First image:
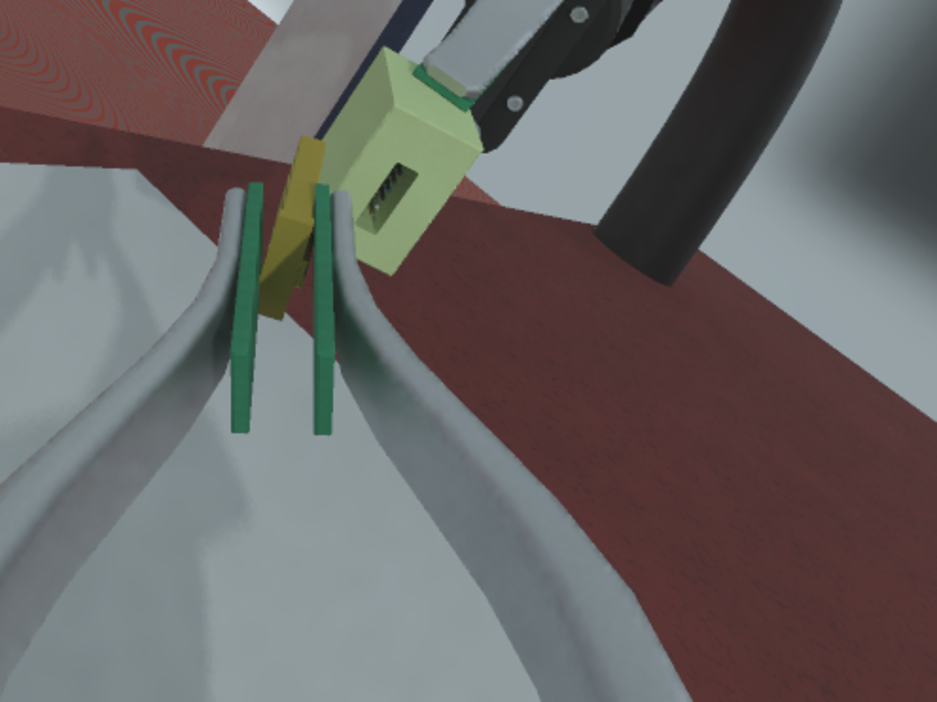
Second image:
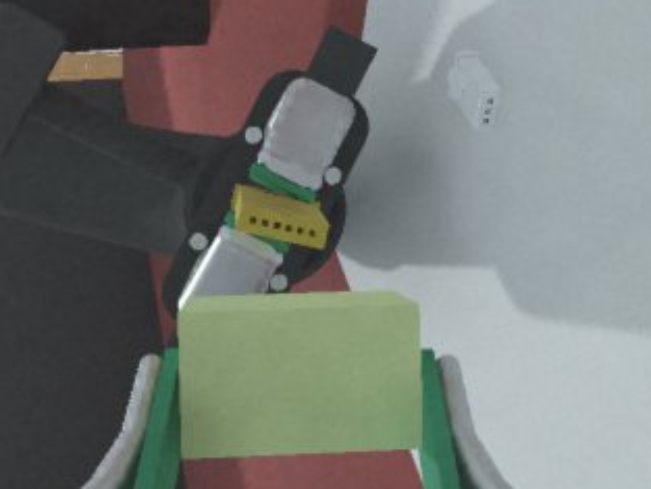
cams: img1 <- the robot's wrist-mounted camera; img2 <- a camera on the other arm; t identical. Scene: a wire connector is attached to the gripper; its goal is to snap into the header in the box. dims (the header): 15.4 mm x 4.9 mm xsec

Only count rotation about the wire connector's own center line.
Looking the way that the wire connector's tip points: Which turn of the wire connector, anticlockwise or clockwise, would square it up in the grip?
anticlockwise
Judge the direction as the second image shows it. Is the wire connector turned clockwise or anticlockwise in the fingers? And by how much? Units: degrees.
15° anticlockwise
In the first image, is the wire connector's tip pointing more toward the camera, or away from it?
away
